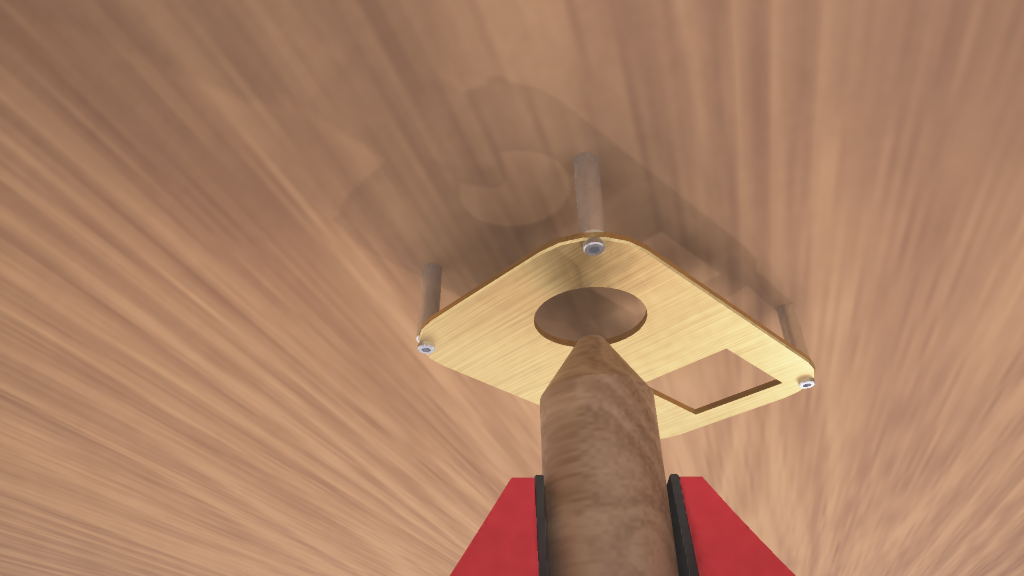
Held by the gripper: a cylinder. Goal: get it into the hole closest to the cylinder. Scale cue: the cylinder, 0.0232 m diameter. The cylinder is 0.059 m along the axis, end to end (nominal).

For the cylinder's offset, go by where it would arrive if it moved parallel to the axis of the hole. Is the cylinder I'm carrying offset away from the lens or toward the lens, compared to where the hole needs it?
It's offset away from the lens.
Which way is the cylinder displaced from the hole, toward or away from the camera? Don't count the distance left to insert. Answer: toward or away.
away
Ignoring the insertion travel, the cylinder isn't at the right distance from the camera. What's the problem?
It's too far from the camera.
